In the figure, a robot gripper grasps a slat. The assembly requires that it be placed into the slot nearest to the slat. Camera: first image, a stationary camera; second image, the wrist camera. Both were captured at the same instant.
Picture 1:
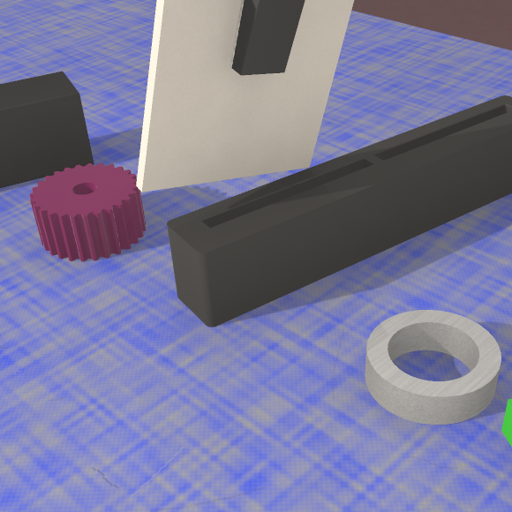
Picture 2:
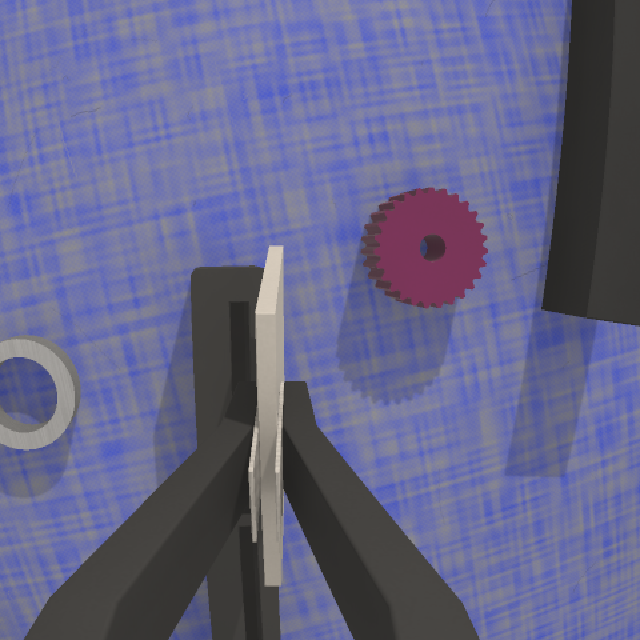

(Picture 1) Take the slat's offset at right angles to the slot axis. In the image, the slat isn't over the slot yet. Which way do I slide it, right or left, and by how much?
Right, 22.0 mm

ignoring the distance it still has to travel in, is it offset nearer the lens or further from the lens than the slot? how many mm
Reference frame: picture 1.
nearer the lens, 0.9 mm

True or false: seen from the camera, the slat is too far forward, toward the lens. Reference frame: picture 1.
True

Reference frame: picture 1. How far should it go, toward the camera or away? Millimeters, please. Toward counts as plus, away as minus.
-0.9 mm

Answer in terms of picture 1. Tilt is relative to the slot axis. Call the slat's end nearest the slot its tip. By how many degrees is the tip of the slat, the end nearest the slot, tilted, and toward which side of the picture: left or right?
14° to the left

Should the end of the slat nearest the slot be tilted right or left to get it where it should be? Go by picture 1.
right

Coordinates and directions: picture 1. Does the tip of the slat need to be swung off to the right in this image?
Yes.
